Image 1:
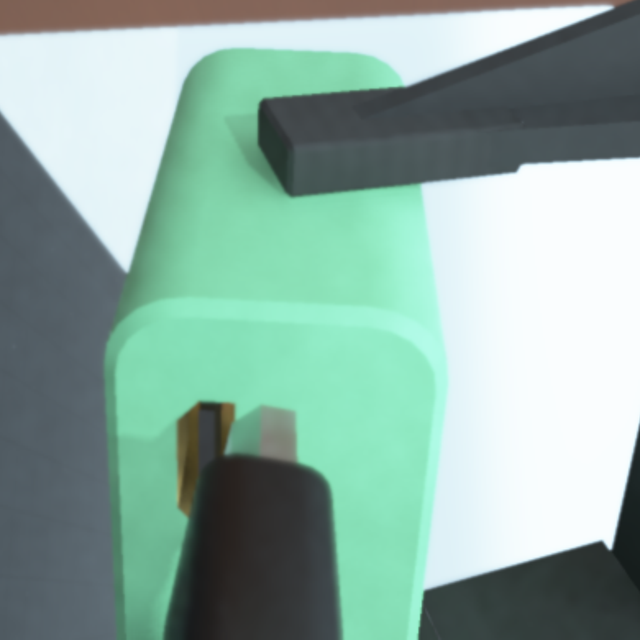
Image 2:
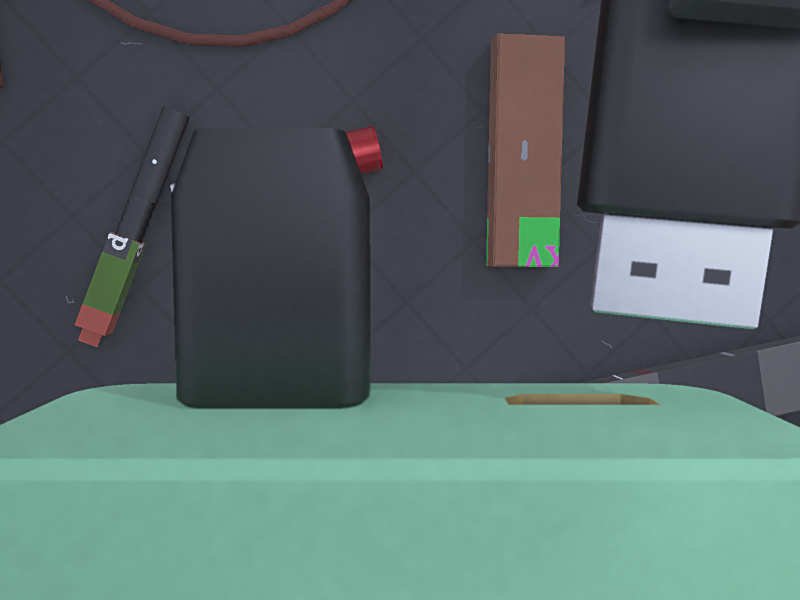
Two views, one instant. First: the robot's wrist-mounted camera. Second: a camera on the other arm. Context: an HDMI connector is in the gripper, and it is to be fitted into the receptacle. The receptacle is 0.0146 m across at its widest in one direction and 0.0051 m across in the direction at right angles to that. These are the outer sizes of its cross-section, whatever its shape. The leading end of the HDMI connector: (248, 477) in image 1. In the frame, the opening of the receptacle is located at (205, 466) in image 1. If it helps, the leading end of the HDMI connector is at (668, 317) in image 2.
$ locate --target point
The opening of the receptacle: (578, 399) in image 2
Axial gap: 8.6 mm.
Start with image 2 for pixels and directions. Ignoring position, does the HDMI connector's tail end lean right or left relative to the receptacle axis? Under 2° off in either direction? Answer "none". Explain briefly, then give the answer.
Tip at (668, 317)
20 mm back along its center line: (699, 94)
If it were straight, that would be at (675, 95)
The difference has a component of 23.5 px right
At about 12.14 px/mm, that's 23.5 / 12.14 = 1.9 mm
Its tail end leans asin(1.9 / 20) = 5° that way, so its tip points left
Answer: right
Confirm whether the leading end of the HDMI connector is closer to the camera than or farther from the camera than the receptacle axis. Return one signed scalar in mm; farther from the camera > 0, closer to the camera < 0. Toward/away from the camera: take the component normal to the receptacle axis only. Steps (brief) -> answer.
Image 2: tip at (668, 317), receptacle at (578, 399)
Image 1: tip at (248, 477), receptacle at (205, 466)
Let g be the gap along the axis, d the offset away from image 2's camera, and s the offset to the right in image 2
s ≈ 8.0 mm
In image 2 it looks 7.9 mm out along the axis: 0.98 g + 0.21 d - 0.01 s = 7.9
In image 1 it looks 3.4 mm across the axis (right is positive): -0.98 d + 0.21 s = 3.4
Solving: g = 8.5 mm, d = -1.8 mm
Answer: -1.8
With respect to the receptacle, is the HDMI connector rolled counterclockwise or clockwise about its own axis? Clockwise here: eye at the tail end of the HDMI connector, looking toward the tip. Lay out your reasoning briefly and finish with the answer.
Across its tip, its midline runs from (590, 309) to (749, 326)
Matched to the receptacle, that would run from (592, 310) to (743, 324)
So it's rolled about 10° clockwise
Answer: clockwise
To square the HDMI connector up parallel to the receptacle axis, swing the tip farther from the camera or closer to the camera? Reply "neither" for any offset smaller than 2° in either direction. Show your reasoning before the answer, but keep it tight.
If it were straight, the HDMI connector would be seen about 84° from end-on
It's seen about 84° from end-on
Its tail end leans 84 - 84 = 0°
Answer: neither
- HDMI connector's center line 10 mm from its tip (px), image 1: (245, 568)
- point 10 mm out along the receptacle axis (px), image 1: (193, 553)
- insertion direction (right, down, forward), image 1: [0.06, -0.45, 0.89]
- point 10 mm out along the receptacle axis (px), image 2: (580, 298)
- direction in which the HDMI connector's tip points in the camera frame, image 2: [-0.09, 0.99, 0.13]
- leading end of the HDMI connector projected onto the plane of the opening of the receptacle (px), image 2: (665, 409)
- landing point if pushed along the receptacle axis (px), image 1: (255, 406)
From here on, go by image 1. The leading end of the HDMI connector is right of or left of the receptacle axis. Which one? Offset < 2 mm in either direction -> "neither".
right
